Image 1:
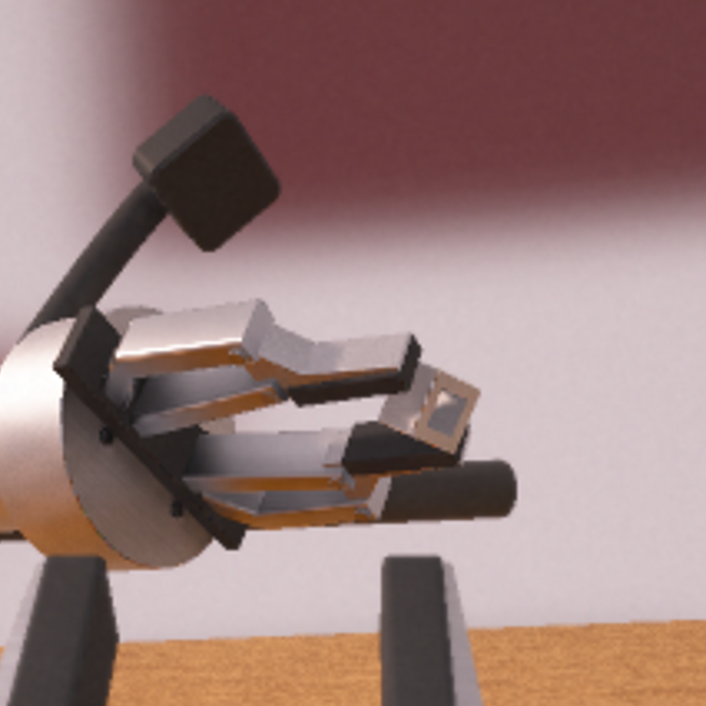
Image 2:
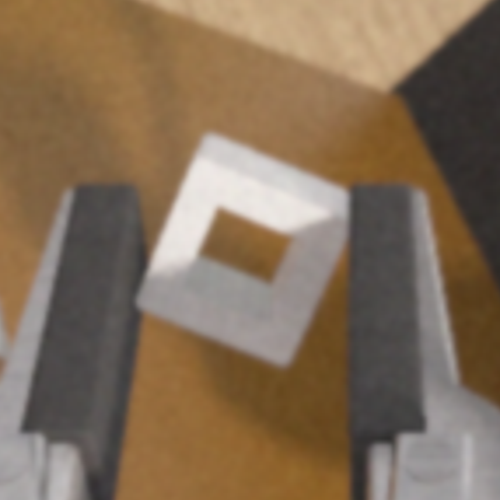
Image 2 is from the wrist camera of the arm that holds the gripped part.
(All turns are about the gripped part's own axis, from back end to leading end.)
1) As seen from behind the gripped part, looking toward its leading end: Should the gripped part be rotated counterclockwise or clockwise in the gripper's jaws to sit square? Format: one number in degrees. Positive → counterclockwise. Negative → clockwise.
+24
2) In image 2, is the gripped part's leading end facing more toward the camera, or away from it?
Away
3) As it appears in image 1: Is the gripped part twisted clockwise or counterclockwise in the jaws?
Counterclockwise
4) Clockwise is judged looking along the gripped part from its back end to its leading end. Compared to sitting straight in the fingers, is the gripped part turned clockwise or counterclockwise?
Clockwise
